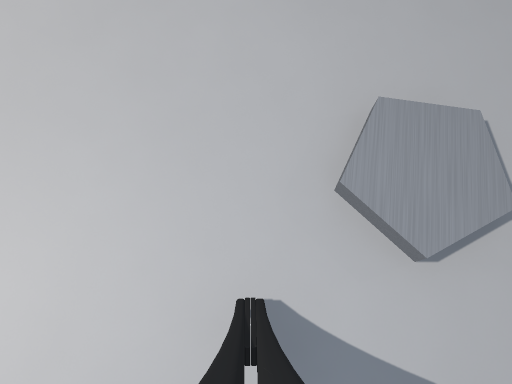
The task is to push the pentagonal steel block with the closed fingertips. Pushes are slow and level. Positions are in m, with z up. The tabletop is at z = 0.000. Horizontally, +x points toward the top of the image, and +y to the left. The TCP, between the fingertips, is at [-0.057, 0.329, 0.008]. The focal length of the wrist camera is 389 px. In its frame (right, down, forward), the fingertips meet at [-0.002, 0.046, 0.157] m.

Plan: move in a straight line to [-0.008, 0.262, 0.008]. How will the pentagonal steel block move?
It slides along with almost no turn.
